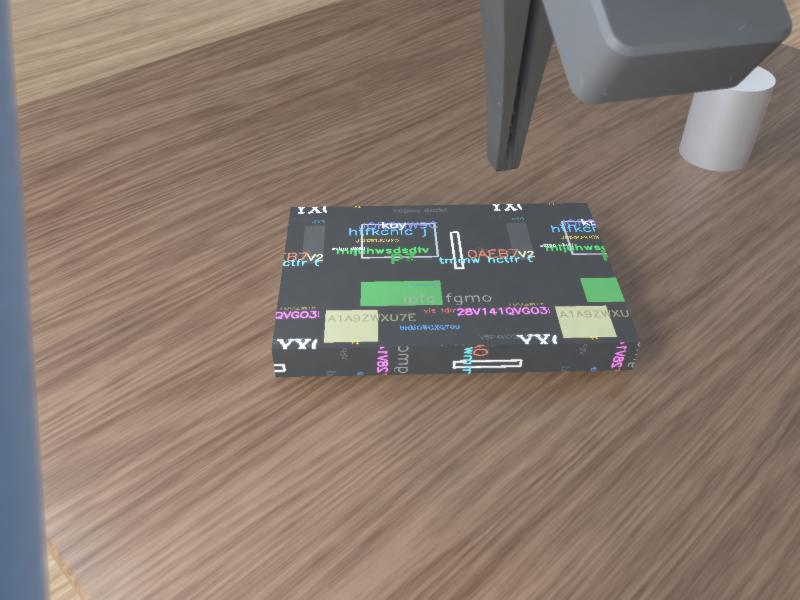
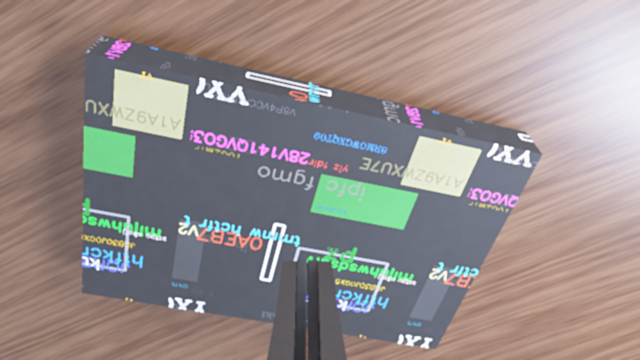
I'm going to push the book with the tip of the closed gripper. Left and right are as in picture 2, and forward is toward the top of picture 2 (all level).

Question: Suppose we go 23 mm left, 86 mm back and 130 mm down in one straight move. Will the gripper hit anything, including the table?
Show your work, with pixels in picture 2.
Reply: Path of the gripper's tip: (307, 275) to (264, 224)
Height above the table: 136 mm to 6 mm
After 140 mm, a finger hits the book at (265, 219).
Answer: Yes.
